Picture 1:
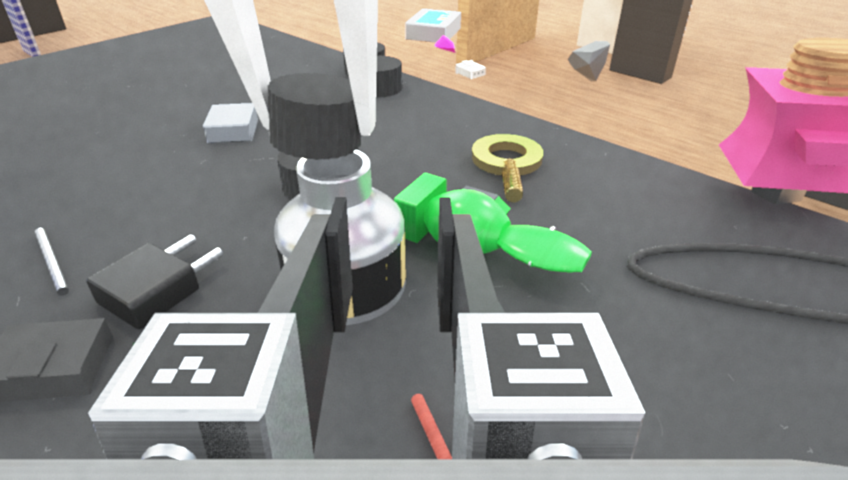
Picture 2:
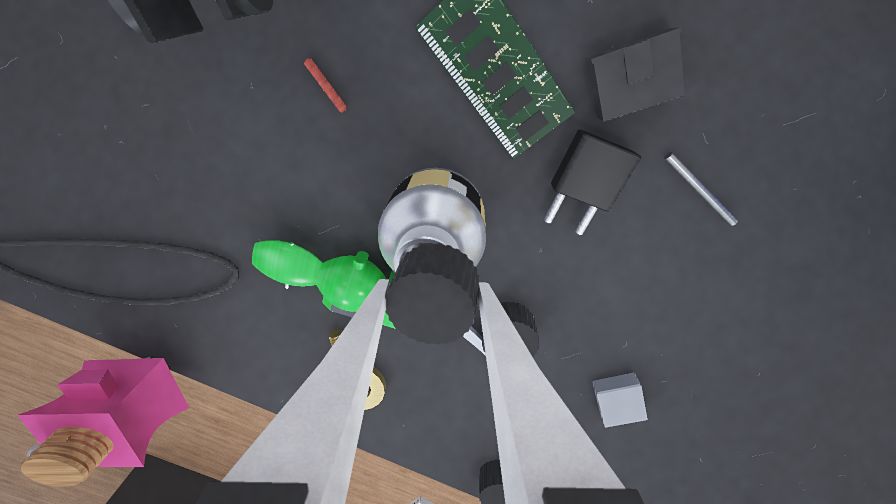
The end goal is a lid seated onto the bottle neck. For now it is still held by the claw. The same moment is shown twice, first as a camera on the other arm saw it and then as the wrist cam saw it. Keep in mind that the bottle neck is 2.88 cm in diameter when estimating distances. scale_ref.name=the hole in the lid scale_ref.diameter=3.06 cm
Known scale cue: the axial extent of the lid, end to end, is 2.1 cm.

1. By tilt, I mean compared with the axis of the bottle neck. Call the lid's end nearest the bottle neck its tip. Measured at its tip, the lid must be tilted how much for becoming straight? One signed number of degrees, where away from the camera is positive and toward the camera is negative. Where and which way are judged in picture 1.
+2°
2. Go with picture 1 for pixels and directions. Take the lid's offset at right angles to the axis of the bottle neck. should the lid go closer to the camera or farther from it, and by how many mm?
closer to the camera, 2.6 mm
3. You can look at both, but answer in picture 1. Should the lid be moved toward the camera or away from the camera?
toward the camera
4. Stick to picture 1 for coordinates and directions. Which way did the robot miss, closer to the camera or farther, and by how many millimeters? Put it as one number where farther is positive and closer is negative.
+2.6 mm
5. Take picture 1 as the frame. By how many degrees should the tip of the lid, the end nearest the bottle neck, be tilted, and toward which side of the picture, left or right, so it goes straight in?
7° to the right
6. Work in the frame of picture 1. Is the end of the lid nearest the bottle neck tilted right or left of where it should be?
left
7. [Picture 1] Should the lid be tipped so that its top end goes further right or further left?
left
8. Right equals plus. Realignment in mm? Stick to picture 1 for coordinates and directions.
5.7 mm
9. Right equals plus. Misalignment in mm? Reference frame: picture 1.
-5.7 mm
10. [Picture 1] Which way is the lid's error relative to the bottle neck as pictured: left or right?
Left
